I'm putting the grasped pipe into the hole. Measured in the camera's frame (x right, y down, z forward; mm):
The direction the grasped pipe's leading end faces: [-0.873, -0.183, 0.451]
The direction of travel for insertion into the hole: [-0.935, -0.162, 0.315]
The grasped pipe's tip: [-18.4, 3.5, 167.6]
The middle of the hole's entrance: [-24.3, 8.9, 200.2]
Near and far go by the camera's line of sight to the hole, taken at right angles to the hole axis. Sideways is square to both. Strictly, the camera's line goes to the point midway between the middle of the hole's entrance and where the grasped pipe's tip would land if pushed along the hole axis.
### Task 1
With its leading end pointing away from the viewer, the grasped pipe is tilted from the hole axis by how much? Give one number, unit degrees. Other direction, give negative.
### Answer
8
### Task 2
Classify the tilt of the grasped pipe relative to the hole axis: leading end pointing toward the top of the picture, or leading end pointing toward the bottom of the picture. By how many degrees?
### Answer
Up, 2 degrees
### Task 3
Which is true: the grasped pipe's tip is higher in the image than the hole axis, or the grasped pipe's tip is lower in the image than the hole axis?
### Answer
Higher
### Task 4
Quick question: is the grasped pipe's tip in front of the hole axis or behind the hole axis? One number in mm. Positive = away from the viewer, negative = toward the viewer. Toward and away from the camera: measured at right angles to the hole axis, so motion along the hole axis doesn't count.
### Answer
-29.8
